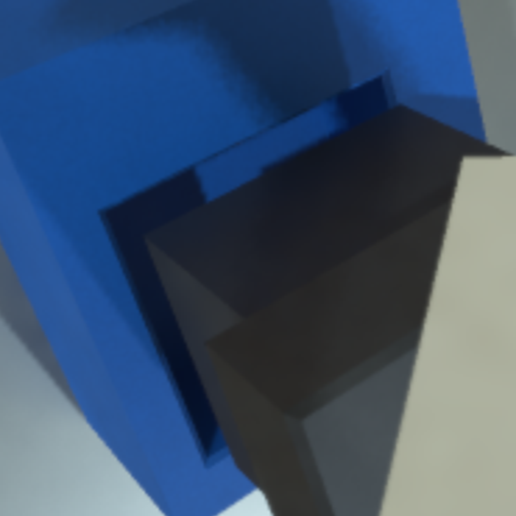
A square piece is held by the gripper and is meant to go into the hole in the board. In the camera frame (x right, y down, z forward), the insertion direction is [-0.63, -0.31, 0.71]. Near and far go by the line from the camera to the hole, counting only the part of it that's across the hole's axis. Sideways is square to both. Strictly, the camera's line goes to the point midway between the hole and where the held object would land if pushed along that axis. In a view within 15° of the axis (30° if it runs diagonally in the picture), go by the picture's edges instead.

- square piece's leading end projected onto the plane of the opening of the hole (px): (288, 265)
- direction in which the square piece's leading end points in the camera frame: [-0.63, -0.31, 0.71]

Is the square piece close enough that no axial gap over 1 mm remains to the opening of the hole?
no
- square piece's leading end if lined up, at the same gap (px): (326, 290)
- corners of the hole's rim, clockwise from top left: (107, 213), (384, 76), (444, 313), (210, 461)
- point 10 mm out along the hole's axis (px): (332, 295)
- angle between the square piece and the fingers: 41.6 deg
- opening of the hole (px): (297, 269)
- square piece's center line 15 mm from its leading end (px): (376, 327)
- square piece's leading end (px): (317, 285)

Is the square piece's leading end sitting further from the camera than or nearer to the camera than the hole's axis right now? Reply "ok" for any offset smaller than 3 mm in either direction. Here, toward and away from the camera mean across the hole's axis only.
ok

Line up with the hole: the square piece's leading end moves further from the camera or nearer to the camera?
further

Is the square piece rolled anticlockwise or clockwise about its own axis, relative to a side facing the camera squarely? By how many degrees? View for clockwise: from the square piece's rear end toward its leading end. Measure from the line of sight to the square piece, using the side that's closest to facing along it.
29.7 deg clockwise
